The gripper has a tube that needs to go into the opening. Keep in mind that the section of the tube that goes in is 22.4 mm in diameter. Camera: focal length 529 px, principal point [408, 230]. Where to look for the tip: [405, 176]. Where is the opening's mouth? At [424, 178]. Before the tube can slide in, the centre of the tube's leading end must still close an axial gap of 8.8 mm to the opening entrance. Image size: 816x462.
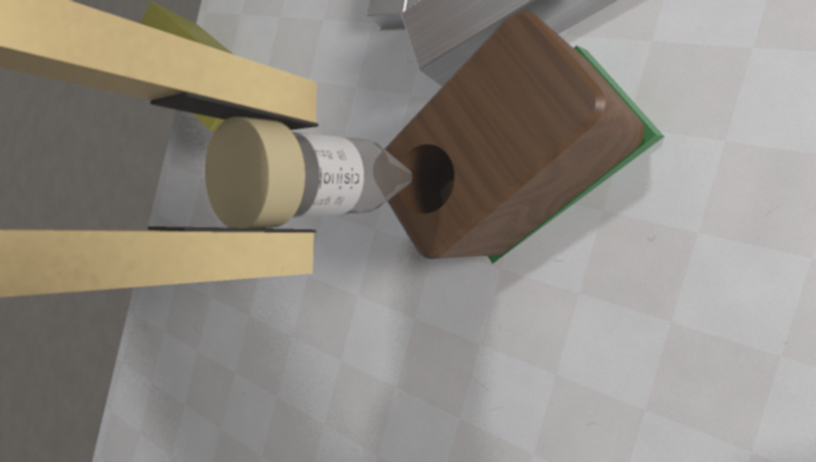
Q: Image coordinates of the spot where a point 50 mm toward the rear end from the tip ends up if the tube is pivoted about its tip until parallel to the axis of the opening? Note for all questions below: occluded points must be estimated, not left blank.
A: [291, 158]

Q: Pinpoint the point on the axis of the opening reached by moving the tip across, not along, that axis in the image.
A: [409, 176]

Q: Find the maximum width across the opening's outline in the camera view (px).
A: 70 px

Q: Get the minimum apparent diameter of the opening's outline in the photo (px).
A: 57 px

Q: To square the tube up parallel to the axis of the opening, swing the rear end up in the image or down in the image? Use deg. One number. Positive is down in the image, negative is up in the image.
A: -5

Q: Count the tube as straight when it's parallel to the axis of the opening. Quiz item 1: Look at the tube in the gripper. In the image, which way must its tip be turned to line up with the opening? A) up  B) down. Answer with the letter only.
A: B

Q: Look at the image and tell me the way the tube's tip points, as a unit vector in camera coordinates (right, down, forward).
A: [0.63, -0.07, 0.77]

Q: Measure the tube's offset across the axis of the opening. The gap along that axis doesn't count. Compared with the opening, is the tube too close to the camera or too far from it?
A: Too far

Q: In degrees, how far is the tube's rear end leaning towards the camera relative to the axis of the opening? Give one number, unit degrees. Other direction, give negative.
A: -3

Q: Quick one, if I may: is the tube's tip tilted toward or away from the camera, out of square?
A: Toward

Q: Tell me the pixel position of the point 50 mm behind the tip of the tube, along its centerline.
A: [283, 174]

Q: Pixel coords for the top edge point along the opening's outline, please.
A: [430, 144]
